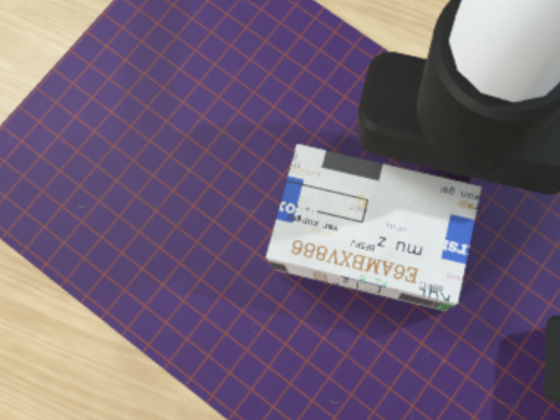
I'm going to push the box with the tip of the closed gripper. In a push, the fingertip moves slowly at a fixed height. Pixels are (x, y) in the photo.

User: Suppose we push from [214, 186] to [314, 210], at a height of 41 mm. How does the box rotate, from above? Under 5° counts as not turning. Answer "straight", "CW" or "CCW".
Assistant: straight
